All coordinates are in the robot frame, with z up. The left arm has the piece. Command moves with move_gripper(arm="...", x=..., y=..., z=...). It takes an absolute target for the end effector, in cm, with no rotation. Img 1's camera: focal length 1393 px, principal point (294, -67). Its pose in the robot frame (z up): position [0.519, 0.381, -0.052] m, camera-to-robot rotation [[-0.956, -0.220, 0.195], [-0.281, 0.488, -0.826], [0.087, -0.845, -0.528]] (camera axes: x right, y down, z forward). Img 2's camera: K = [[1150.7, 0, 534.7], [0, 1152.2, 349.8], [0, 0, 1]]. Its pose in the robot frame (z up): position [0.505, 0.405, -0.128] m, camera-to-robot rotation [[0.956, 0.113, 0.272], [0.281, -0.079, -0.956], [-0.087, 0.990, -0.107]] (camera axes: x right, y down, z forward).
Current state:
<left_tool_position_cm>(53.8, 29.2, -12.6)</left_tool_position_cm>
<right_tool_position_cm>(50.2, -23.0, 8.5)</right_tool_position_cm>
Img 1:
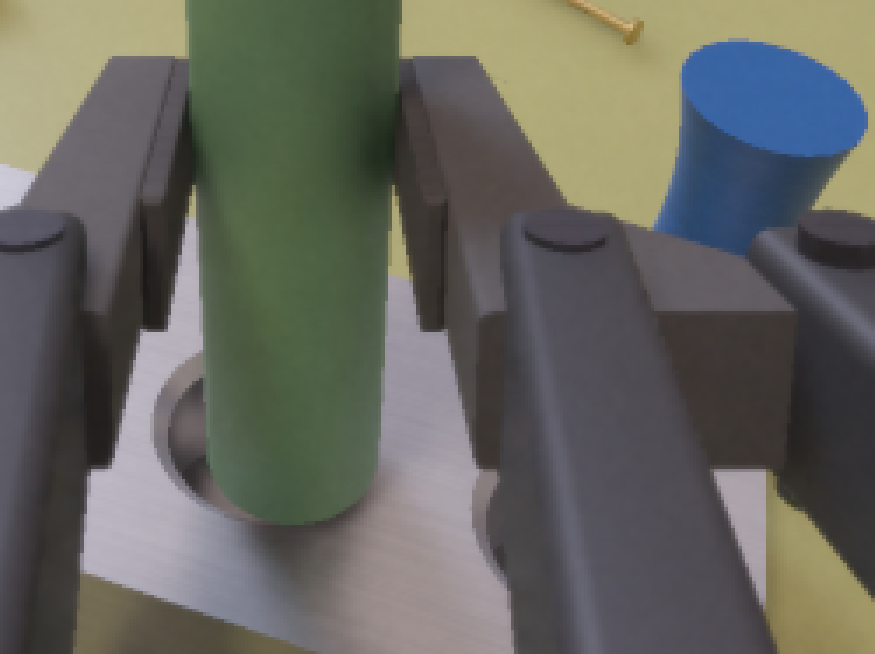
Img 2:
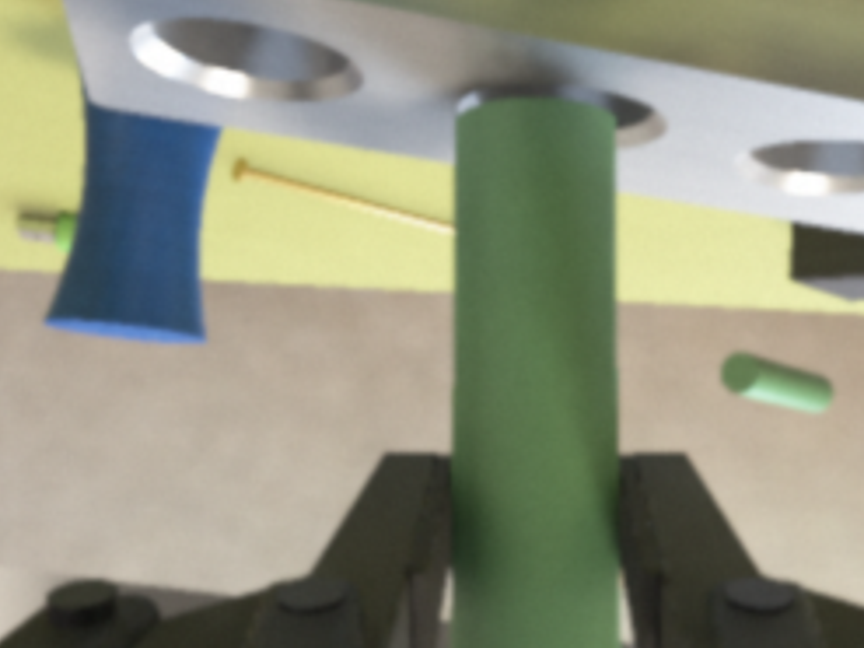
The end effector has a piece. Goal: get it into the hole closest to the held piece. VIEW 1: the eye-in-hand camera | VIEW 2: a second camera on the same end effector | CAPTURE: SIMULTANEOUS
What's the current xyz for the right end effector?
(50.2, -23.0, 8.5)

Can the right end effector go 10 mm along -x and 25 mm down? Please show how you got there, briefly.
Now at (50.2, -23.0, 8.5)
Move by (-1.0, 0.0, -2.5)
x: 50.2 - 1.0 = 49.2
y: -23.0 + 0.0 = -23.0
z: 8.5 - 2.5 = 6.0
=> move_gripper(arm="right", x=49.2, y=-23.0, z=6.0)
